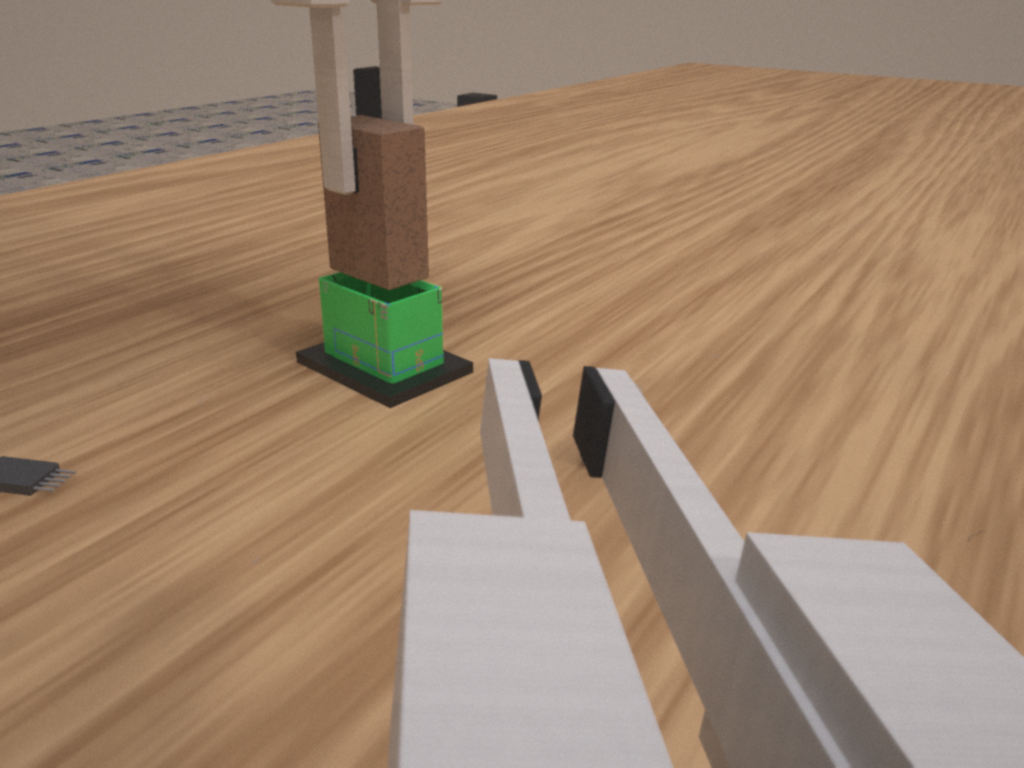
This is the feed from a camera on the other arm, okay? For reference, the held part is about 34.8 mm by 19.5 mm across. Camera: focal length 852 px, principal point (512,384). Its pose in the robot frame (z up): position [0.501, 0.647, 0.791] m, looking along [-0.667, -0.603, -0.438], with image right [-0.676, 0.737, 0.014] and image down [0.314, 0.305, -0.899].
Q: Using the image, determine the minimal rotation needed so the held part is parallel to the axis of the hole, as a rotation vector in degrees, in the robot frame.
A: [0, 0, 0]
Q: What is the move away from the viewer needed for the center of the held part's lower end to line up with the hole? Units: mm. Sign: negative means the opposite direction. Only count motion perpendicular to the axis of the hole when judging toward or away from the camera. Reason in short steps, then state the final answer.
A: Bottom at (378,273), hole at (379,282)
Gap along the axis ≈ 3.6 mm
Pushed straight in, it lands at (379,282)
Its miss has a component of 0.0 px toward the viewer
Scale that way ≈ 0.86 px/mm
Offset = 0.0 / 0.86 = 0.0 mm
So: 0.0
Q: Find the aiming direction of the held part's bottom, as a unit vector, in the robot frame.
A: [0.00, 0.00, -1.00]
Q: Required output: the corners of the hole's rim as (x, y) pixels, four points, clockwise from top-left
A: (328,278), (370,266), (431,287), (389,301)
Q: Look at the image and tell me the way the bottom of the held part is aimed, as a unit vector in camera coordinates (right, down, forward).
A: [-0.01, 0.90, 0.44]
